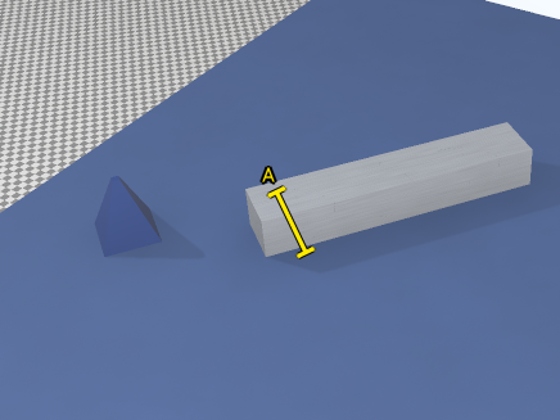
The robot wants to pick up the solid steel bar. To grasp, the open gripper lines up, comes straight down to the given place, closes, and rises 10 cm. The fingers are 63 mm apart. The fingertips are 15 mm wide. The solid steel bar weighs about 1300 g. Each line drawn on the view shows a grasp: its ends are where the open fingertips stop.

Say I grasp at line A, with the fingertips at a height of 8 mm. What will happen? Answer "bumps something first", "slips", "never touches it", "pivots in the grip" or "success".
pivots in the grip
